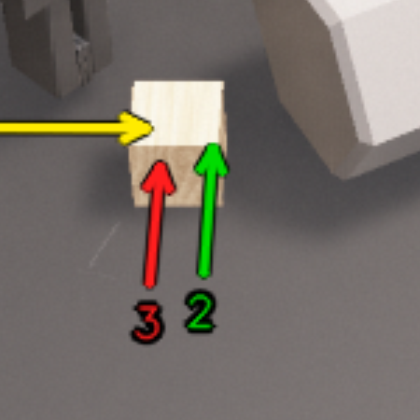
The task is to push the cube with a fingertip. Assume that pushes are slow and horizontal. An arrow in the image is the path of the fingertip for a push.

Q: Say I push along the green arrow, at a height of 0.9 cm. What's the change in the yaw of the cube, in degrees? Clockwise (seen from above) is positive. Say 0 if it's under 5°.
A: -47
